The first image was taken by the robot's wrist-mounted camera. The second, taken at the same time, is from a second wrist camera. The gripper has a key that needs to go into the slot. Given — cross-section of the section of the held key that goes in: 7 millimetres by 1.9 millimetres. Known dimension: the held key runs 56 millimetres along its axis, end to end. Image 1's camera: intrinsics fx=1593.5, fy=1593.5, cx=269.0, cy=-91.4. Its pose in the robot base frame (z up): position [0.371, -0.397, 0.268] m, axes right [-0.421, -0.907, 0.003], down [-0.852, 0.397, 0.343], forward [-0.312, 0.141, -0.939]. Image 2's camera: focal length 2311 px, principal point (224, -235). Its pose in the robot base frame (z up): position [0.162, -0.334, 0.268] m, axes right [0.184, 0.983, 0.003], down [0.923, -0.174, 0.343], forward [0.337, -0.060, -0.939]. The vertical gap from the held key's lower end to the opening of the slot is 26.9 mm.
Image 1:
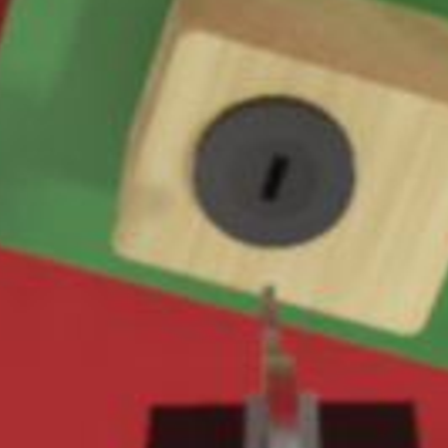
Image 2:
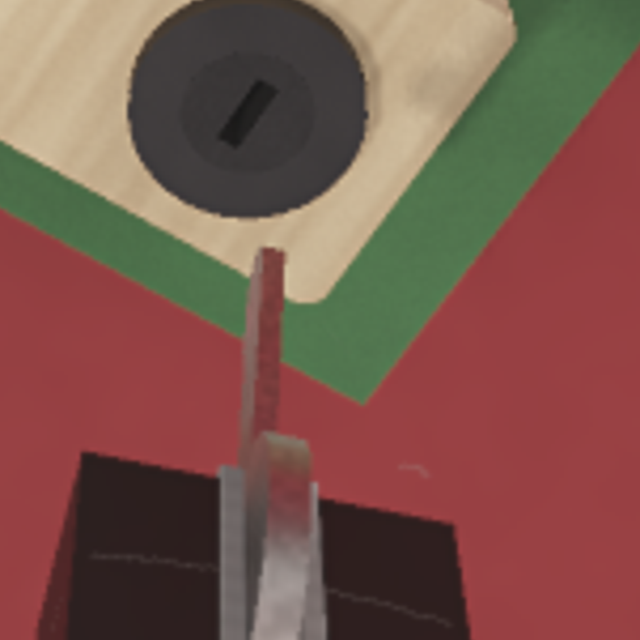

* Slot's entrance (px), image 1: (274, 178)
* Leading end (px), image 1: (267, 293)
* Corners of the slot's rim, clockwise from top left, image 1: (274, 153), (291, 158), (274, 203), (258, 198)
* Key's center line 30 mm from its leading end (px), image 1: (277, 428)
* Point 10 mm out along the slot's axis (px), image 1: (275, 215)
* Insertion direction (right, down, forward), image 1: [0.00, -0.34, 0.94]
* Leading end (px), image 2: (265, 259)
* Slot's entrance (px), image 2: (247, 113)
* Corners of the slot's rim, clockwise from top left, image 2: (258, 77), (279, 90), (237, 148), (216, 137)
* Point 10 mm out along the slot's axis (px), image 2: (249, 166)
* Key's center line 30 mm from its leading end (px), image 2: (251, 510)
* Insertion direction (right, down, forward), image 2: [0.00, -0.34, 0.94]
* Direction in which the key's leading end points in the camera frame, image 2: [0.05, -0.42, 0.91]
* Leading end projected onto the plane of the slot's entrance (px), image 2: (260, 107)
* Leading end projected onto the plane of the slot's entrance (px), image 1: (267, 184)
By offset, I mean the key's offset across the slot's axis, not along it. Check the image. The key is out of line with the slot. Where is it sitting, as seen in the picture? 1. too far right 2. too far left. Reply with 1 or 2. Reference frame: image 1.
2
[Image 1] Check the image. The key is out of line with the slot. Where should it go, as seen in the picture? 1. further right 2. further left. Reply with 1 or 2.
1
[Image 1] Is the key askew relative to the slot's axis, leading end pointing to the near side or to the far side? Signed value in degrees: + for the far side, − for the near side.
6
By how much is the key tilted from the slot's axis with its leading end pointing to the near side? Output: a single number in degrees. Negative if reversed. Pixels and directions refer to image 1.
-6
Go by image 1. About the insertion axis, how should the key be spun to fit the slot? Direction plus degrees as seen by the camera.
CW 19°
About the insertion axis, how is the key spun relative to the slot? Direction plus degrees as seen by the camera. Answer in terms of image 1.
CCW 19°
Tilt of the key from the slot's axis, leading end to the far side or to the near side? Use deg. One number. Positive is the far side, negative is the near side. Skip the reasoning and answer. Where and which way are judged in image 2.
-5
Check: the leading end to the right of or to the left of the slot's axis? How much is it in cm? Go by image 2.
Right, 0.12 cm
